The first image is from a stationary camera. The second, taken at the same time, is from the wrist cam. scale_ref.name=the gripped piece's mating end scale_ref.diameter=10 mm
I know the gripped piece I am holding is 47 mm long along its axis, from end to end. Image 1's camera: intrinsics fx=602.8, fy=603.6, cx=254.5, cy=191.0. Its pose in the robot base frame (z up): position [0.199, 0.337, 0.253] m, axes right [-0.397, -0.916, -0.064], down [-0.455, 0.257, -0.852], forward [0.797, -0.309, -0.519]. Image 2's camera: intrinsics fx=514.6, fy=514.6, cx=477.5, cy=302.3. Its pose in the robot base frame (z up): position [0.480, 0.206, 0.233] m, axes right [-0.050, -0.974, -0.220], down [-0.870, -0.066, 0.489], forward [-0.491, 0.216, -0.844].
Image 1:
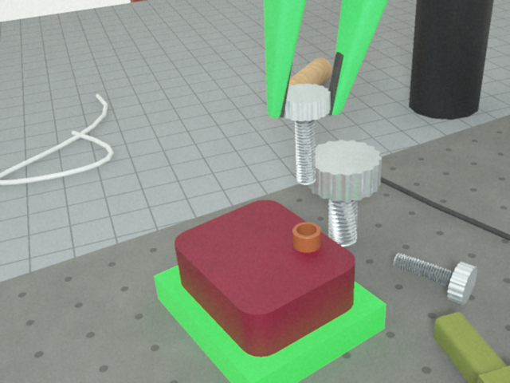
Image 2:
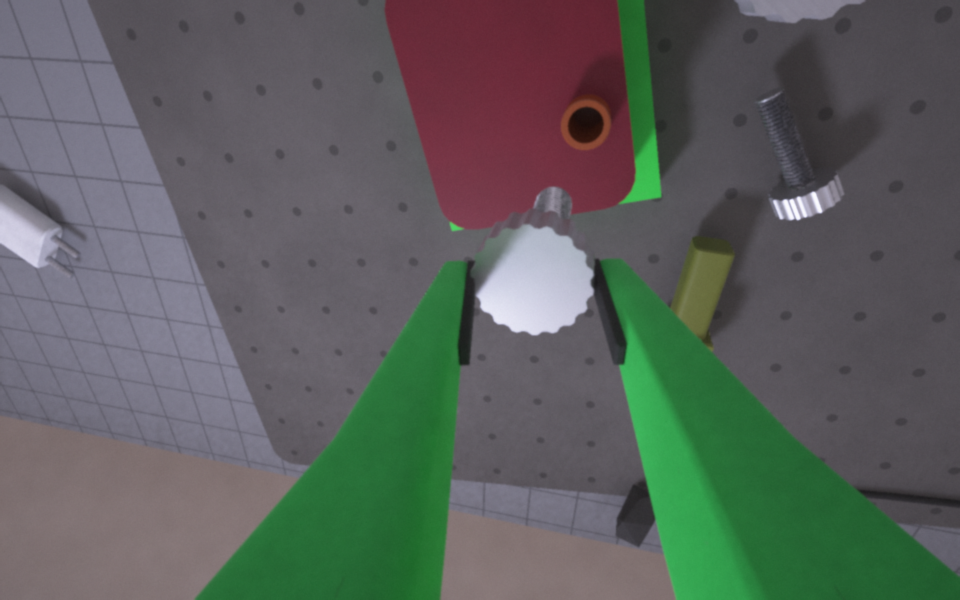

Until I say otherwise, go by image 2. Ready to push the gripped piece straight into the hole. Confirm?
No. Move the gripped piece 5.4 mm right and 12.9 mm up in the image. Then push it straight in.
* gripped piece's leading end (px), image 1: [306, 180]
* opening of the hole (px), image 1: [306, 229]
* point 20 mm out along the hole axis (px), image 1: [306, 199]
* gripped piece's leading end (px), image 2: [553, 203]
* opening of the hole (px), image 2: [585, 125]
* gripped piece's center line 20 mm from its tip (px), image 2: [545, 231]
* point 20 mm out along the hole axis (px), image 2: [582, 139]
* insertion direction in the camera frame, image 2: [0.22, -0.49, 0.84]
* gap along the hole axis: 40.3 mm
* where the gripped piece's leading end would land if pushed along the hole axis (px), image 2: [565, 164]
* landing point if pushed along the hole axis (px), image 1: [307, 244]
